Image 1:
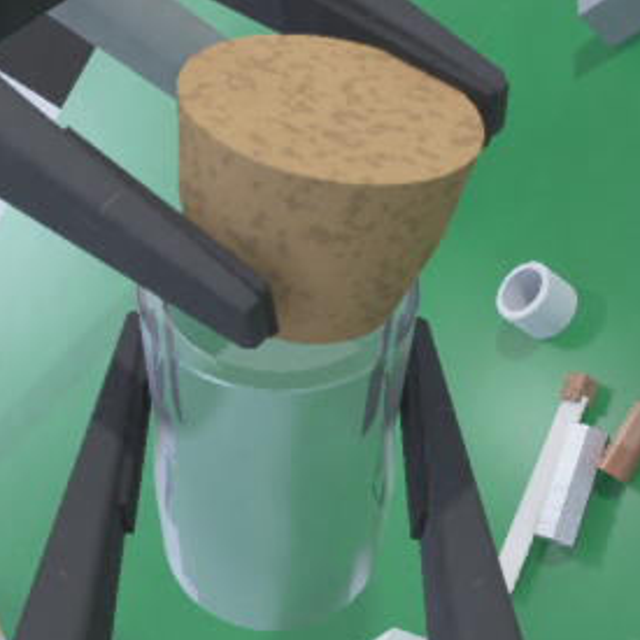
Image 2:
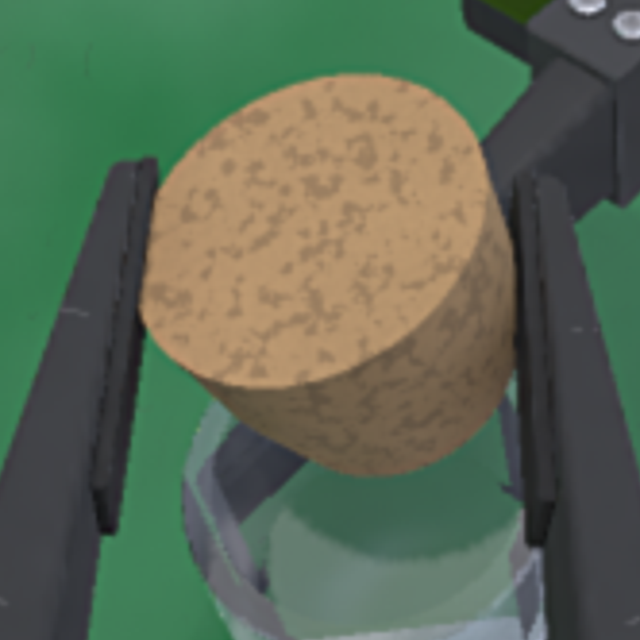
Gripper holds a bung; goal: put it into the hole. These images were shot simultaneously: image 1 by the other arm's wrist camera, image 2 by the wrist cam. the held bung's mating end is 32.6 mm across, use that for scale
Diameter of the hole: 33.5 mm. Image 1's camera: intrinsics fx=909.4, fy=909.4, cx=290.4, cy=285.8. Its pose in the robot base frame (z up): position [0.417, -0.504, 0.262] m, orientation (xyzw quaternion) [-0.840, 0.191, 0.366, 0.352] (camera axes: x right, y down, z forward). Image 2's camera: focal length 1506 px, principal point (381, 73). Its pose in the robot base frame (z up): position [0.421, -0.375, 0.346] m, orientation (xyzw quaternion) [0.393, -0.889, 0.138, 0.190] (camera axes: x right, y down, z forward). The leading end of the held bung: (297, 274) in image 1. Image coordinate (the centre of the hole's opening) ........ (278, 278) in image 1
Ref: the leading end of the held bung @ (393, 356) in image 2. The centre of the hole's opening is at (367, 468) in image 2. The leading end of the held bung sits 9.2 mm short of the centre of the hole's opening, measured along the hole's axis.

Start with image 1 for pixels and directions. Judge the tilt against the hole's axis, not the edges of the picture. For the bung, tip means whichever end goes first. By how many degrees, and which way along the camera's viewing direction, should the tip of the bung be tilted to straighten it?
9° away from the camera
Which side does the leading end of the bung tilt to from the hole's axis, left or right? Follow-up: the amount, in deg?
7 degrees left
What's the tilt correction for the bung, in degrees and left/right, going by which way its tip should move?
7° right
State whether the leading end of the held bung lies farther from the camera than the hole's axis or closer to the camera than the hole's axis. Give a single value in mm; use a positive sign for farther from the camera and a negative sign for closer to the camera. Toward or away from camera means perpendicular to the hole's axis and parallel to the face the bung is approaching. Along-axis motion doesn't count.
-8.0
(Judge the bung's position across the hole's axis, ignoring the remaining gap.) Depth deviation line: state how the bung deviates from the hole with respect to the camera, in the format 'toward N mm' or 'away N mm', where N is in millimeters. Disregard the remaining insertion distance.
toward 8.0 mm
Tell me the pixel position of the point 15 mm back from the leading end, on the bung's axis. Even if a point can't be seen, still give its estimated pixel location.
(317, 174)
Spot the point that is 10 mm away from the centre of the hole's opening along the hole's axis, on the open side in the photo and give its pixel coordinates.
(279, 226)
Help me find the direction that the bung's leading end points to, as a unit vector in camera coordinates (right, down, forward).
[-0.15, 0.78, 0.61]
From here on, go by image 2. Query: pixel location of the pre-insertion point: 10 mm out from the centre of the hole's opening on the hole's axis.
(352, 418)
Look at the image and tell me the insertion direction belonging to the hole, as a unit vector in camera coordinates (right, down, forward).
[0.14, 0.68, 0.72]
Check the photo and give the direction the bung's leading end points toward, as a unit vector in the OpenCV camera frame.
[0.33, 0.64, 0.70]
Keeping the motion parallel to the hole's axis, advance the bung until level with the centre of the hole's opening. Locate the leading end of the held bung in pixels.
(405, 403)
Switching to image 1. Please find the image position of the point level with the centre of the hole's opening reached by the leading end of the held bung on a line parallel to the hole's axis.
(295, 321)
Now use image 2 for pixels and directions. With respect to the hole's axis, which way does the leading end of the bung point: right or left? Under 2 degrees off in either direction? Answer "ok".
Right
